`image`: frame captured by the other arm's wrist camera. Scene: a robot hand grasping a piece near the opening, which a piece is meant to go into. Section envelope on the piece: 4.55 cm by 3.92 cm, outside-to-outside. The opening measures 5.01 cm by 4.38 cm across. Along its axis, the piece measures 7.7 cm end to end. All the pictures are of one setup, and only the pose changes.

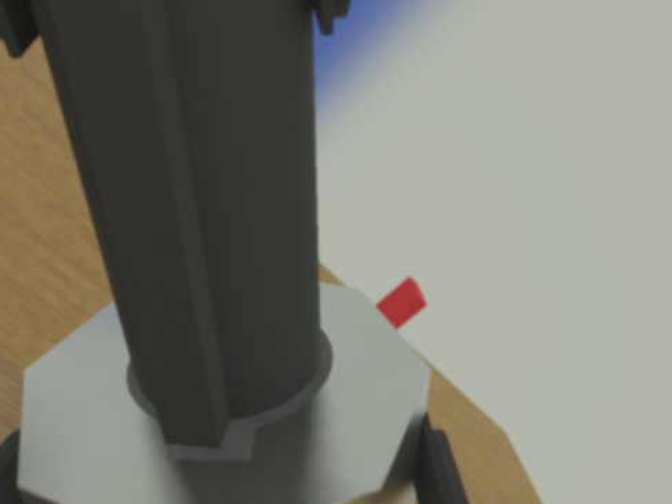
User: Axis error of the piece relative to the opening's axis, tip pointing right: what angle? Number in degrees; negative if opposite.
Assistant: 0
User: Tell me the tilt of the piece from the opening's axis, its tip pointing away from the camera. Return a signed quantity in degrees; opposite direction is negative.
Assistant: 0
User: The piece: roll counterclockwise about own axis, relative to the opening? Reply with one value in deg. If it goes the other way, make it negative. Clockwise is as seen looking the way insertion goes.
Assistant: -6
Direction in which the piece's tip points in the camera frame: [0.06, 0.81, 0.58]

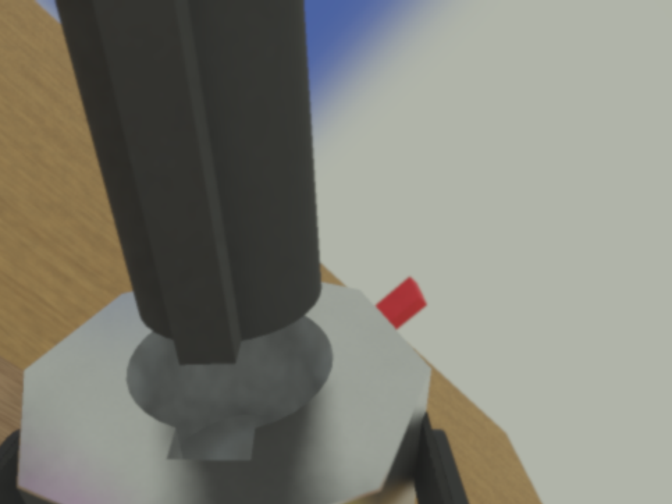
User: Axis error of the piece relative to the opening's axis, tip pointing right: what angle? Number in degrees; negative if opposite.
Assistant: +1
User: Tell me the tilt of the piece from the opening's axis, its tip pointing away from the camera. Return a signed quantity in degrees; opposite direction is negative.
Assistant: -3
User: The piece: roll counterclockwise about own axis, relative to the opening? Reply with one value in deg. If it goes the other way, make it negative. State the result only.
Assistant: -1
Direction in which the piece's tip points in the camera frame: [0.09, 0.84, 0.54]

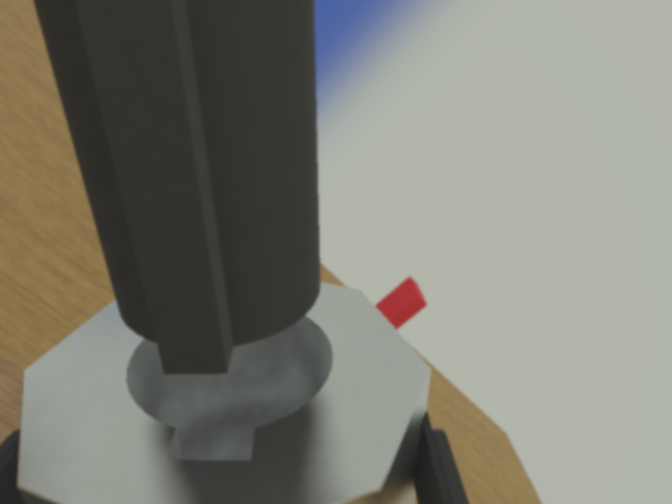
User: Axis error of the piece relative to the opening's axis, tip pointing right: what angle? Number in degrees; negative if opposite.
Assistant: 0
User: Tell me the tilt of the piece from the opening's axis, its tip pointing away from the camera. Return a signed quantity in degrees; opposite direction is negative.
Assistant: 0
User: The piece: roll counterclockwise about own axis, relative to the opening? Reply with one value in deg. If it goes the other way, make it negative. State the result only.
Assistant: 0
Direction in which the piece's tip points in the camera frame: [0.06, 0.81, 0.58]

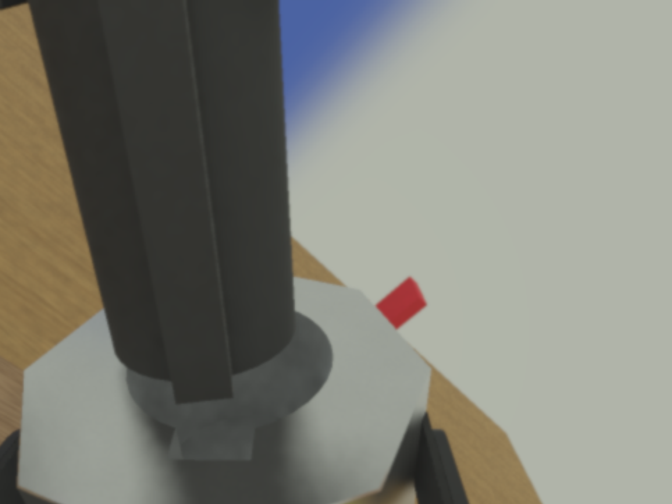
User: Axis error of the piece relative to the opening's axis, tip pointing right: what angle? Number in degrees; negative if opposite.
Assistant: -1
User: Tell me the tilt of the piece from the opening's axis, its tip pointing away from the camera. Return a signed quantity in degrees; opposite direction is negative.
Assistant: -5
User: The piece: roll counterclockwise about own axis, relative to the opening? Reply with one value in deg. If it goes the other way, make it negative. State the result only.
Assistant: +10
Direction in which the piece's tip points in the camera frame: [0.05, 0.86, 0.51]

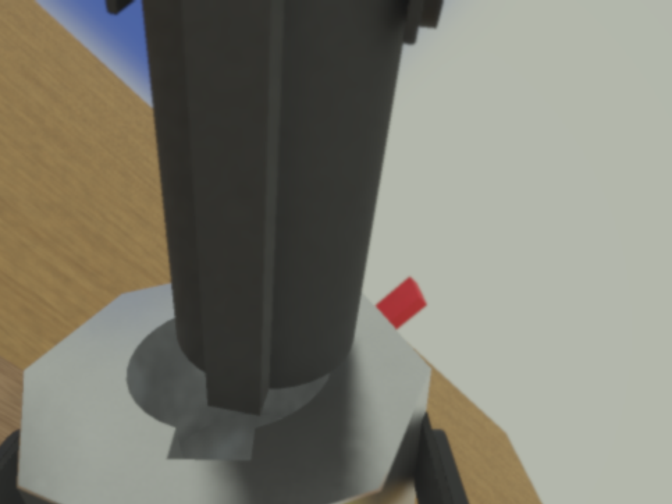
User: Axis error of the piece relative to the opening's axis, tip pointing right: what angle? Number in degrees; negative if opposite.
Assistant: -5
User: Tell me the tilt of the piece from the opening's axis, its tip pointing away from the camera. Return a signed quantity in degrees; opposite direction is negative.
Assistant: +5
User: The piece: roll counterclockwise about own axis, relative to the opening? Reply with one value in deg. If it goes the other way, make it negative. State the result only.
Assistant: -9
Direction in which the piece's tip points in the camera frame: [-0.05, 0.76, 0.65]

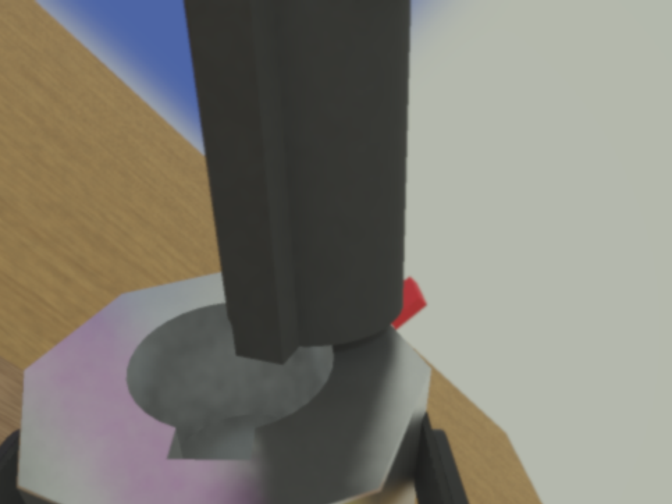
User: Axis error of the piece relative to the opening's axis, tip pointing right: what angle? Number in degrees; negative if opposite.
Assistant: +1
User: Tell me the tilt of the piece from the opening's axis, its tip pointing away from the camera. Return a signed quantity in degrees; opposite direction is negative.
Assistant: -8
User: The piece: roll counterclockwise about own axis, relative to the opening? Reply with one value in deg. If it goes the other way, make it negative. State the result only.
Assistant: -22
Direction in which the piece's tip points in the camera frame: [0.08, 0.88, 0.47]

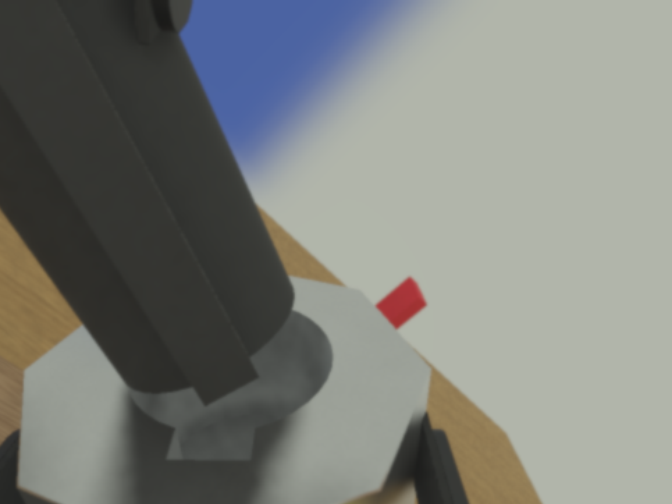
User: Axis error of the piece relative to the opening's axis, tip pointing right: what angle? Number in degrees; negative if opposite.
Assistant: +18
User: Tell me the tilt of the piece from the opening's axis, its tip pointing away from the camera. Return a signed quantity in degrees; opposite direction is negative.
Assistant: -6
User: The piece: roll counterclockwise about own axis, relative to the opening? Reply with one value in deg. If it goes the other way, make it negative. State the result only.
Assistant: +22
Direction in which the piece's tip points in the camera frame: [0.37, 0.77, 0.51]

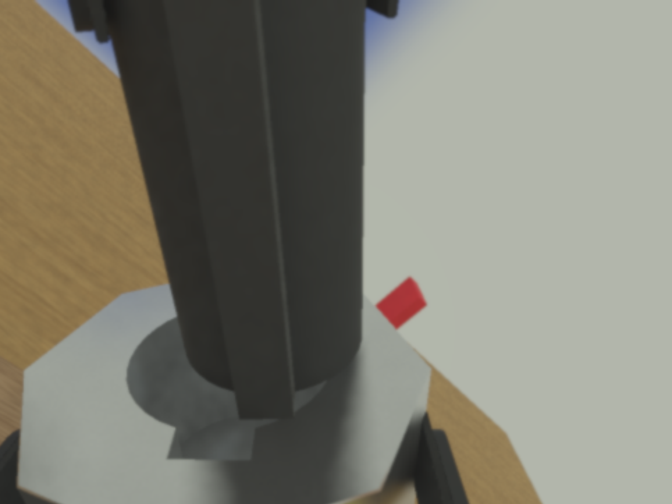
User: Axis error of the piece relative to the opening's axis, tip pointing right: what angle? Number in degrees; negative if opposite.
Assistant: +1
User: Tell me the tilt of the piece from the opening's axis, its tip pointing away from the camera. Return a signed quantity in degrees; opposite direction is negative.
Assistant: +2
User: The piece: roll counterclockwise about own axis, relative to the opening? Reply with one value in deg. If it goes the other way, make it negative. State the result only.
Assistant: +1
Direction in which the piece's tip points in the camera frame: [0.08, 0.79, 0.61]
